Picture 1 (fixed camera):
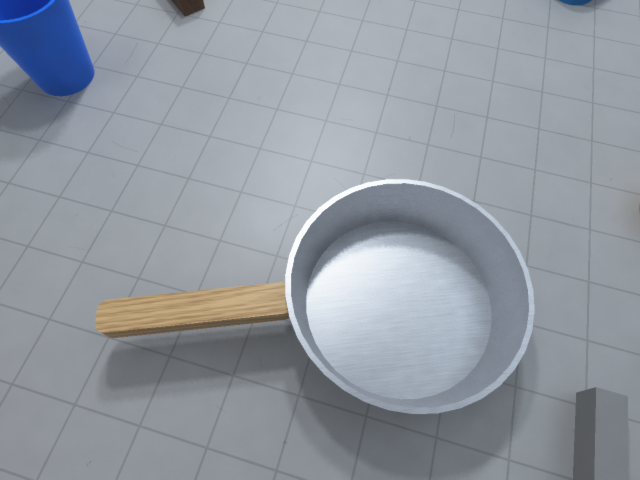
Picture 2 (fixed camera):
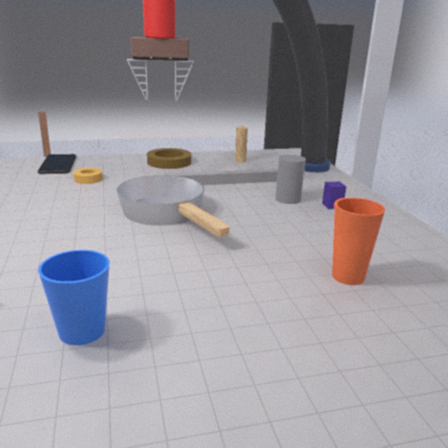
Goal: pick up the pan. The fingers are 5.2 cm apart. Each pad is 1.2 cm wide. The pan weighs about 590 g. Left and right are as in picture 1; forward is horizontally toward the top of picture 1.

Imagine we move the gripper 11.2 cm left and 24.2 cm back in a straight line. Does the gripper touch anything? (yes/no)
no
